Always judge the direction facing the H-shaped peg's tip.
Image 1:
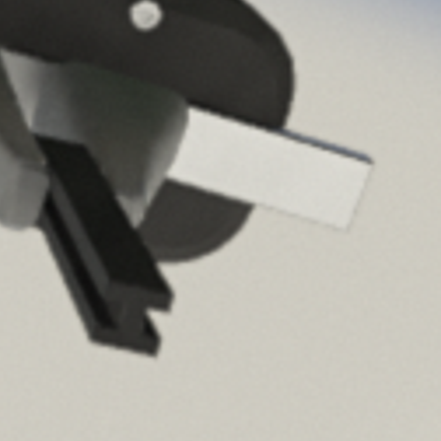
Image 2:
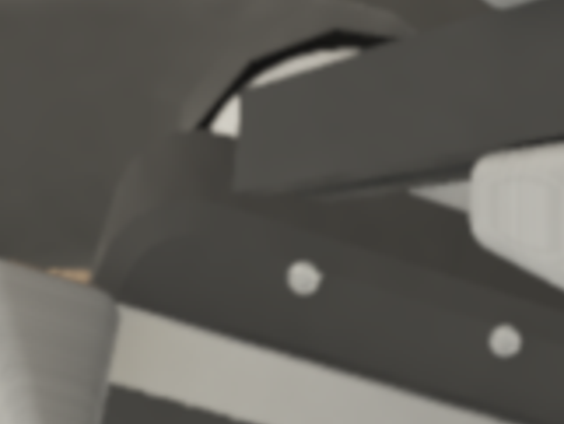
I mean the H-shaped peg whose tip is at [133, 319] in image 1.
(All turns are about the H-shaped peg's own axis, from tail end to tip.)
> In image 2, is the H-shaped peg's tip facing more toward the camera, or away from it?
away
